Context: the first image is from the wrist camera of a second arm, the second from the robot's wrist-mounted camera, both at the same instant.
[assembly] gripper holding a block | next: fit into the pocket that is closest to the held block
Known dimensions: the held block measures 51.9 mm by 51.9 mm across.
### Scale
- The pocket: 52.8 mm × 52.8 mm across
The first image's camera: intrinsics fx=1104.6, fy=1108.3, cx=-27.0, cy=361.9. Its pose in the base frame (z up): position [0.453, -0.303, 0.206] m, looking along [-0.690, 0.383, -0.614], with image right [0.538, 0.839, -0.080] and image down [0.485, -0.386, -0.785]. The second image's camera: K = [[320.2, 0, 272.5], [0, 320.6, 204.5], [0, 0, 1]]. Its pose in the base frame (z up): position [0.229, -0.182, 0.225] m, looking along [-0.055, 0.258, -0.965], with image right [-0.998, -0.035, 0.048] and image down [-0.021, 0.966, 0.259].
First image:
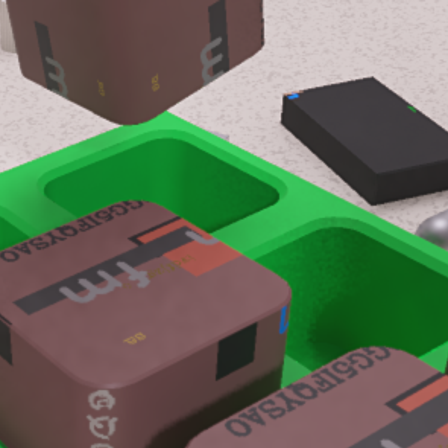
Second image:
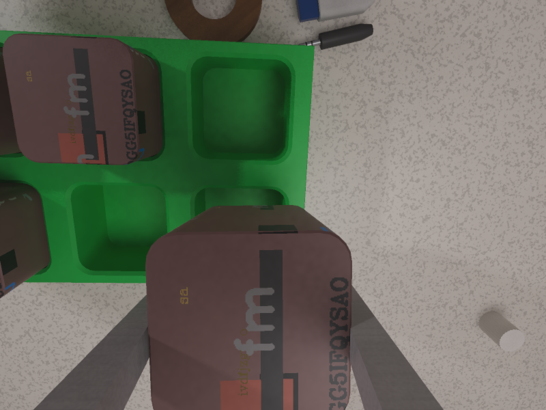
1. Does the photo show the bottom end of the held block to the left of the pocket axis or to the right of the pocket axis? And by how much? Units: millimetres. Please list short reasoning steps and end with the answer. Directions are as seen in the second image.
Leading end at [256, 258], pocket at [239, 232]
Gap along the axis ≈ 35.7 mm
Pushed straight in, it lands at [256, 233]
Its miss has a component of 16.3 px to the right
Scale that way ≈ 1.7 px/mm
Offset = 16.3 / 1.7 = 9.6 mm
Answer: 9.6 mm right
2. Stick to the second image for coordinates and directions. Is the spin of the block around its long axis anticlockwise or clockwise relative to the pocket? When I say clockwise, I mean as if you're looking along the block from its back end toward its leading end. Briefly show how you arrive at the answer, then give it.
Across its leading end, its midline runs from [203, 259] to [308, 257]
Matched to the pocket, that would run from [203, 257] to [308, 259]
So it's rolled about 2° anticlockwise
Answer: Anticlockwise
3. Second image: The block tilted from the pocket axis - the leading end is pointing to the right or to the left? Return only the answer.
Right
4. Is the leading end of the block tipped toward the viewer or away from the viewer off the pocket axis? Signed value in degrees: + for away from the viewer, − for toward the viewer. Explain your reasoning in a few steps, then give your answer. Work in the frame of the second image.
If it were straight, the block would be seen about 25° from end-on
It's seen about 15° from end-on
Its back end leans 25 - 15 = 10° toward the viewer, so its leading end points away from the viewer
Answer: +10
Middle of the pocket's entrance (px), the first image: [159, 186]
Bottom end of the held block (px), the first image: [139, 57]
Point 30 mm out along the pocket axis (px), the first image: [161, 87]
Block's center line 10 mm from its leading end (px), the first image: [135, 23]
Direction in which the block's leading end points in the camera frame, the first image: [0.21, 0.70, 0.68]
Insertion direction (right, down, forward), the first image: [0.08, 0.78, 0.61]
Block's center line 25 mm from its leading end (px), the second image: [254, 274]
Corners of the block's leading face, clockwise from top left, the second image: [201, 207], [308, 205], [308, 308], [204, 310]
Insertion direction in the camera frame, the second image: [-0.05, -0.26, 0.96]
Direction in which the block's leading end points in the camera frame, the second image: [-0.03, -0.09, 1.00]
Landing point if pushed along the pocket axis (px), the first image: [138, 173]
